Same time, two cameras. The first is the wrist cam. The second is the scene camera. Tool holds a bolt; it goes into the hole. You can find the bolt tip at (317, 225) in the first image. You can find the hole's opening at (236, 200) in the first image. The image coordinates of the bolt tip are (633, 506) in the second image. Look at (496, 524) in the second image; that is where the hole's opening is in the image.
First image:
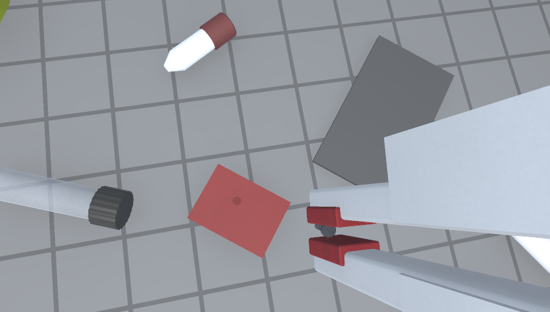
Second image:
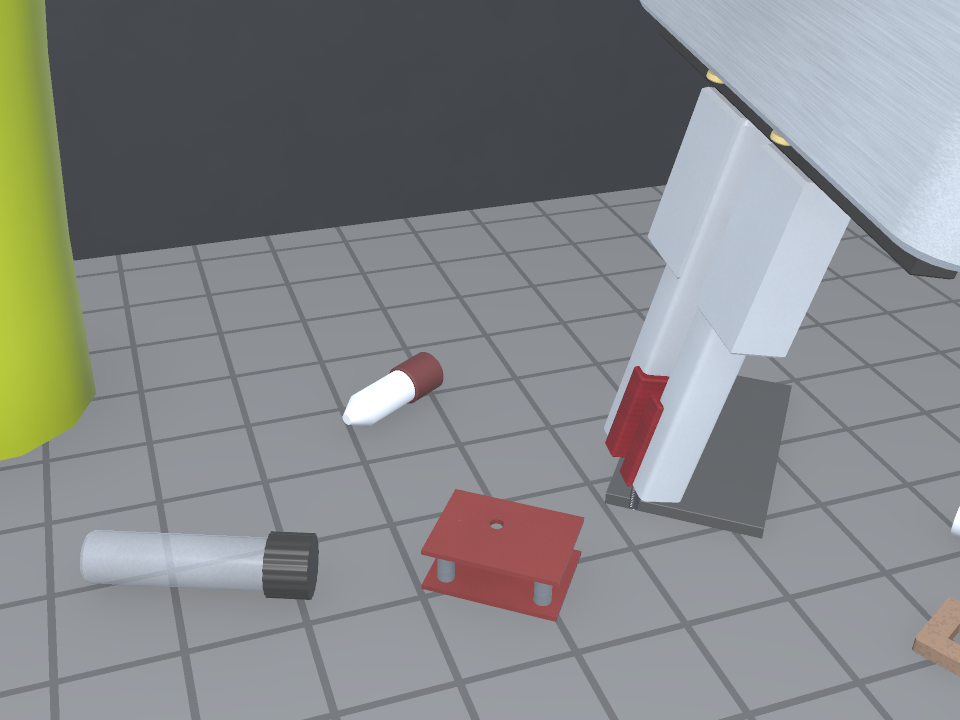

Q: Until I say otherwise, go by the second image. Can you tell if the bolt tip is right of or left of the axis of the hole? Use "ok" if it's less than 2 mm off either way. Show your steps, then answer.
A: Tip at (633, 506), hole at (496, 524)
Gap along the axis ≈ 11.6 mm
Pushed straight in, it lands at (630, 538)
Its miss has a component of 134.0 px right
Scale that way ≈ 3.51 px/mm
Offset = 134.0 / 3.51 = 38.2 mm
=> right
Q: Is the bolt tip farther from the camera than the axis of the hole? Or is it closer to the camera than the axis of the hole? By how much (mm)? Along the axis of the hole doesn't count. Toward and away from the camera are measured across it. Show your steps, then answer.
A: Tip at (633, 506), hole at (496, 524)
Gap along the axis ≈ 11.6 mm
Pushed straight in, it lands at (630, 538)
Its miss has a component of 2.8 px closer to the camera
Scale that way ≈ 2.29 px/mm
Offset = 2.8 / 2.29 = 1.2 mm
=> closer, 1.2 mm
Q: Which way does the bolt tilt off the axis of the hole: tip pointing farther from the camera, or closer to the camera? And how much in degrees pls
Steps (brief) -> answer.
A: Tip at (633, 506)
10 mm back along its center line: (638, 479)
If it were straight, that would be at (637, 478)
The difference has a component of 1.4 px closer to the camera
At about 2.24 px/mm, that's 1.4 / 2.24 = 0.6 mm
Its top leans asin(0.6 / 10) = 3° that way, so its tip points farther from the camera
=> farther, 3 degrees
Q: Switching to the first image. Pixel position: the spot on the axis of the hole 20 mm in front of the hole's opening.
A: (234, 197)
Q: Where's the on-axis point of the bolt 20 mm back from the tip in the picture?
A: (328, 229)
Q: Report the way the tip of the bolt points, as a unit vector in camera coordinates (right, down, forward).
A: [-0.10, 0.13, 0.99]
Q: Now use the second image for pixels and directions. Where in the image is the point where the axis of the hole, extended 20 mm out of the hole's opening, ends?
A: (498, 468)
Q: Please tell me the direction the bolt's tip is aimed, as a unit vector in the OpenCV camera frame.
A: [-0.05, 0.81, 0.58]
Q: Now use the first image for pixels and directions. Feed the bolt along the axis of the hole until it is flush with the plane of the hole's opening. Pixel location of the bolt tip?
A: (313, 225)
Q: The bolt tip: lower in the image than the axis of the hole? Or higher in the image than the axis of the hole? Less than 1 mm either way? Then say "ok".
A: lower
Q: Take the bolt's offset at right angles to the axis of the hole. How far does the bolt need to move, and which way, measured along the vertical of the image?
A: 11.5 mm toward the top
